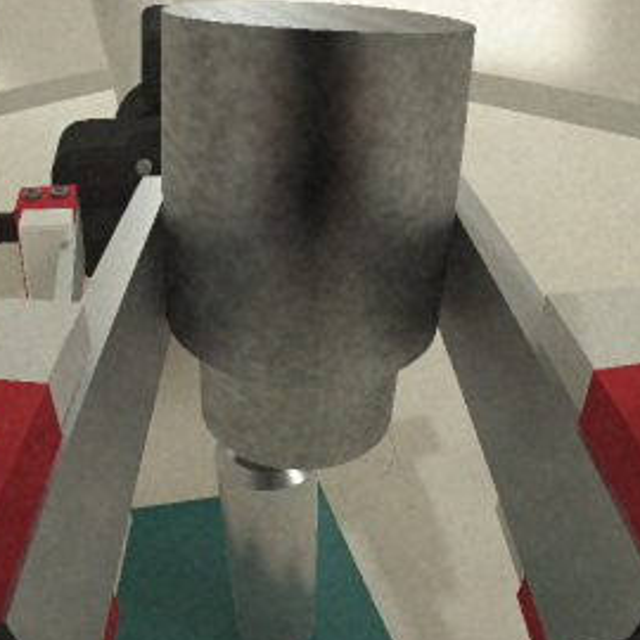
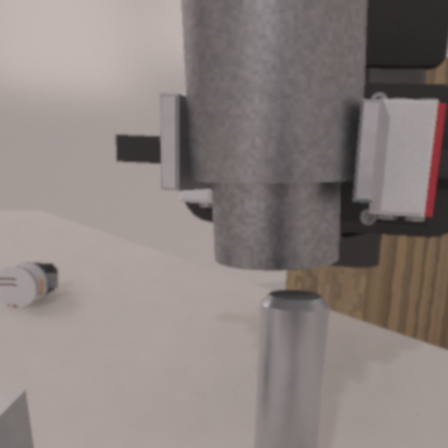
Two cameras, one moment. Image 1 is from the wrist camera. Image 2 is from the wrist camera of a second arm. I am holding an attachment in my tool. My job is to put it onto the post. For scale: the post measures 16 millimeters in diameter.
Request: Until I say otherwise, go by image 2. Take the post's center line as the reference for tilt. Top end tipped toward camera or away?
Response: toward

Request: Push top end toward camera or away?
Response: away

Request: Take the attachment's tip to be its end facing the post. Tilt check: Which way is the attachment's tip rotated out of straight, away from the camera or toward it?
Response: The tip is rotated 2° away from the camera.

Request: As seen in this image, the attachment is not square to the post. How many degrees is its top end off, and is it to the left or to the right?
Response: 3 degrees, to the left

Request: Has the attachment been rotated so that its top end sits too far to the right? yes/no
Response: no

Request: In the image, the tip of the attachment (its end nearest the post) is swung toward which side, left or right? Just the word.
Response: right

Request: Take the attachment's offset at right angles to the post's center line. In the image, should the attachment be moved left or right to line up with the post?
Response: Right

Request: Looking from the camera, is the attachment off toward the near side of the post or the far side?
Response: Far side

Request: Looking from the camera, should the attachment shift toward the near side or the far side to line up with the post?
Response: Near side

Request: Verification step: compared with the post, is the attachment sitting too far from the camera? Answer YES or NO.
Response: YES
